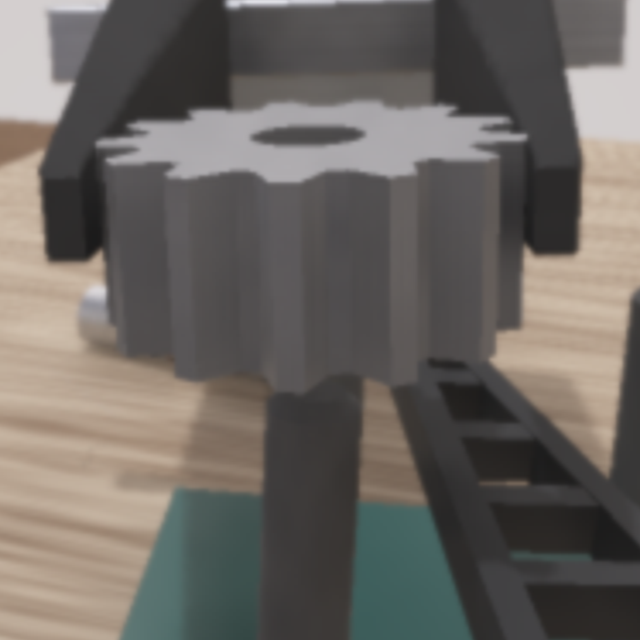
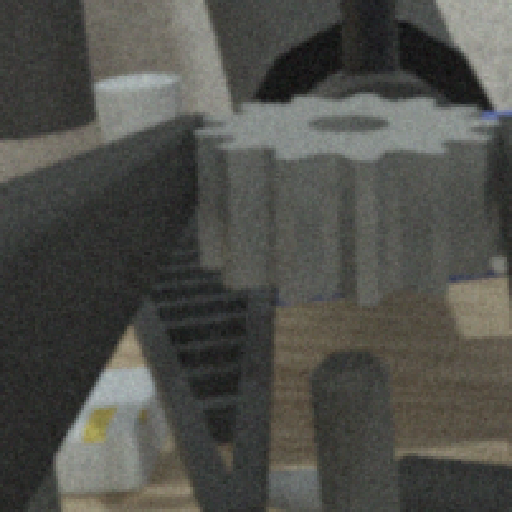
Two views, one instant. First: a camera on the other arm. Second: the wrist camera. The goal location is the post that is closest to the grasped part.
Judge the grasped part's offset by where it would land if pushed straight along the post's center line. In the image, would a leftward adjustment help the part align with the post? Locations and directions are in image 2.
Yes
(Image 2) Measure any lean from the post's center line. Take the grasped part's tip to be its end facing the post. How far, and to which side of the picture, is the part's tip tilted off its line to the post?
4° to the left
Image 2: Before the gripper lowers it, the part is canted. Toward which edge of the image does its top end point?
Right
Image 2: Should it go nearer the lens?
Yes
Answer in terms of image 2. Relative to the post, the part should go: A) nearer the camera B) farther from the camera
A
